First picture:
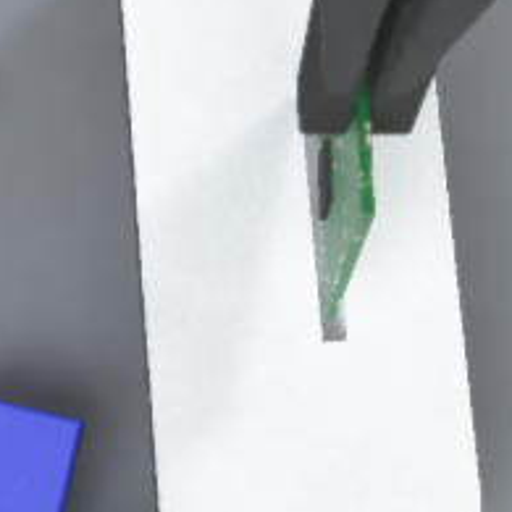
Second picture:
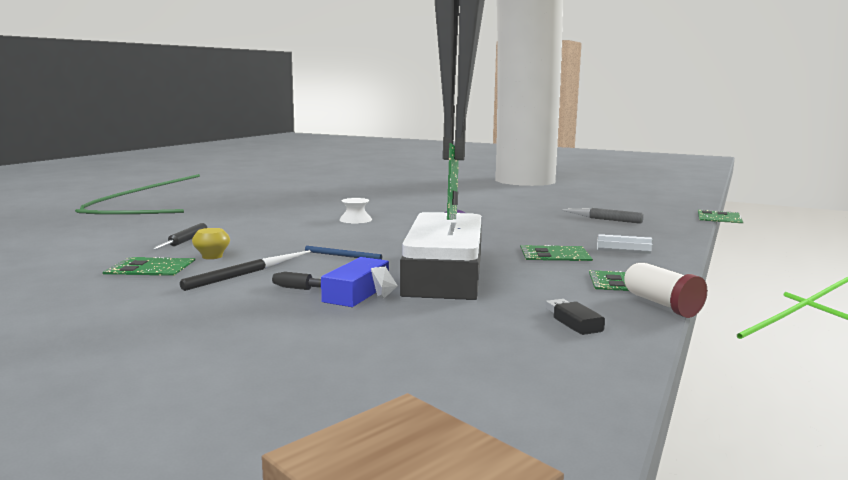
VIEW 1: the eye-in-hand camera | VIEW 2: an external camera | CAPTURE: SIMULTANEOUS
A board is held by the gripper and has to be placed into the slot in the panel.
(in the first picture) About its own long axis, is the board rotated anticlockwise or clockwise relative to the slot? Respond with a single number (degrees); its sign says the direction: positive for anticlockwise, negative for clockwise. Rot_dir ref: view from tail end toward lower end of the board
-4
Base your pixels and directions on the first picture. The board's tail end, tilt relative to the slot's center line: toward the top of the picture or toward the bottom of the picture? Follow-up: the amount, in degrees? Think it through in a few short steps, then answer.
Lower end at [324, 193]
20 mm back along its center line: [337, 145]
If it were straight, that would be at [339, 173]
The difference has a component of 28.4 px toward the top of the picture
At about 7.35 px/mm, that's 28.4 / 7.35 = 3.9 mm
Its tail end leans asin(3.9 / 20) = 11° that way, so its lower end points toward the bottom of the picture
=> up, 11°
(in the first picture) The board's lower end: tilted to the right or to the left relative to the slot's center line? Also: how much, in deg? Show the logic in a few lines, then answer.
Lower end at [324, 193]
20 mm back along its center line: [337, 145]
If it were straight, that would be at [339, 173]
The difference has a component of 1.5 px to the left
At about 7.41 px/mm, that's 1.5 / 7.41 = 0.2 mm
Its tail end leans asin(0.2 / 20) = 1° that way, so its lower end points to the right
=> right, 1°
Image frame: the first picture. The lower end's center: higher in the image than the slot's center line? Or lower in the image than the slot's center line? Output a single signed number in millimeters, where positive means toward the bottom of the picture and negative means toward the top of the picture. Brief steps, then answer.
Lower end at [324, 193], slot at [322, 205]
Gap along the axis ≈ 5.8 mm
Pushed straight in, it lands at [320, 198]
Its miss has a component of 7.4 px toward the top of the picture
Scale that way ≈ 6.66 px/mm
Offset = 7.4 / 6.66 = 1.1 mm
=> -1.1
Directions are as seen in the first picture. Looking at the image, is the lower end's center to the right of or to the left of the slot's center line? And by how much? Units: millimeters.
left, 0.3 mm
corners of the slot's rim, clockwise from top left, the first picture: [297, 75], [321, 73], [347, 340], [322, 342]
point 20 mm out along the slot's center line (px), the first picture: [337, 187]
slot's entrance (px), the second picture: [451, 228]
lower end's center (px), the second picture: [451, 219]
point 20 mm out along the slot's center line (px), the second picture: [452, 199]
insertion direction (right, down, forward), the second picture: [-0.01, 0.97, 0.24]
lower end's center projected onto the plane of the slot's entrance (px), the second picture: [451, 228]
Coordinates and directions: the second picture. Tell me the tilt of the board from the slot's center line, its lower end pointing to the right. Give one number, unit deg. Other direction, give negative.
-1
